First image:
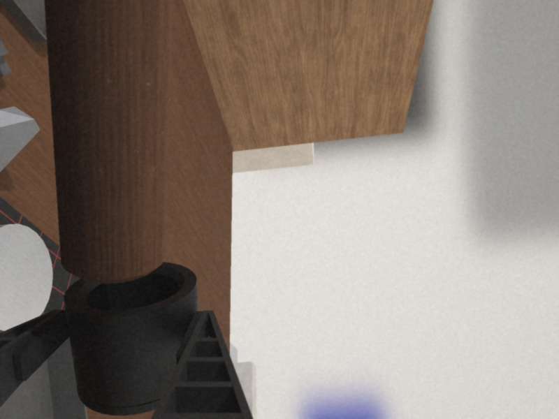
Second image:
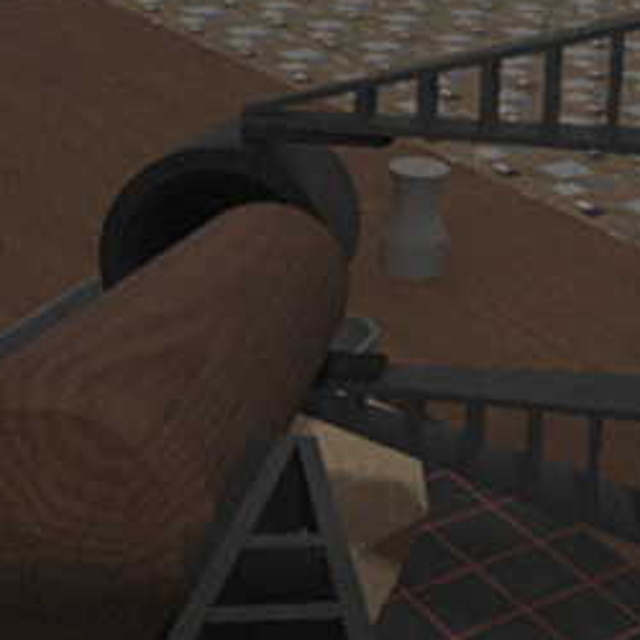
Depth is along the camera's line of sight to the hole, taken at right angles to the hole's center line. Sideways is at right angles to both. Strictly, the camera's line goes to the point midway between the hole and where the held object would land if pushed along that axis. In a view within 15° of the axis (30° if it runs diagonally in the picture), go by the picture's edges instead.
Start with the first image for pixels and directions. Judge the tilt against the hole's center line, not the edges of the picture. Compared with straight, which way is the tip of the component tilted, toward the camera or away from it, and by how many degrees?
Away from the camera, 6°

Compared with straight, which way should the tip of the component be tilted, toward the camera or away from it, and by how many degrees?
Toward the camera, 6°

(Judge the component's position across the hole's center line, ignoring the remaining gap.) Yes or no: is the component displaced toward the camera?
Yes

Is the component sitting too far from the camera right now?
No

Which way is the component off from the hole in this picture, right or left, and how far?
Left, 4.0 mm

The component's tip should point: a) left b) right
b
